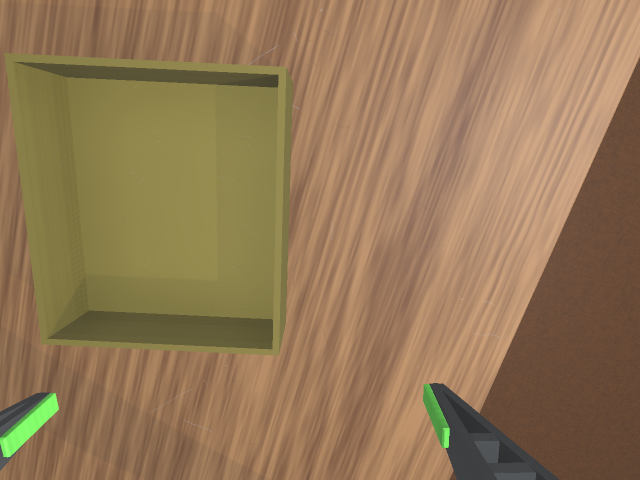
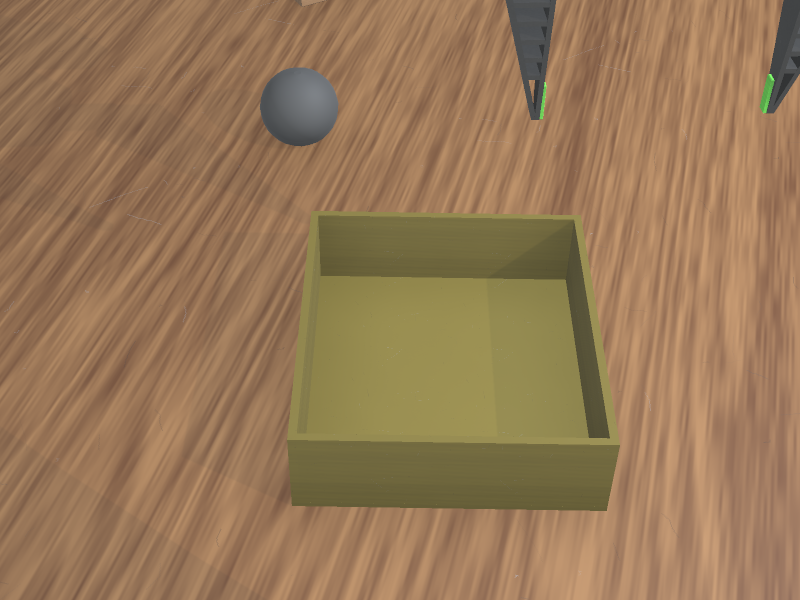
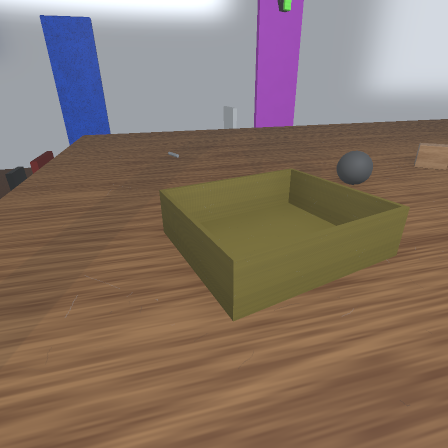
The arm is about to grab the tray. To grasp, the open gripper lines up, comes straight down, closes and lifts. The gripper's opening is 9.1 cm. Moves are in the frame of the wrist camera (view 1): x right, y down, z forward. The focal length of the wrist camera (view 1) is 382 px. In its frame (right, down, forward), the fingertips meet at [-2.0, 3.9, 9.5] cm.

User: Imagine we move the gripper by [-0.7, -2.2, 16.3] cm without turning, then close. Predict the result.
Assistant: It's held firmly, and lifts cleanly.
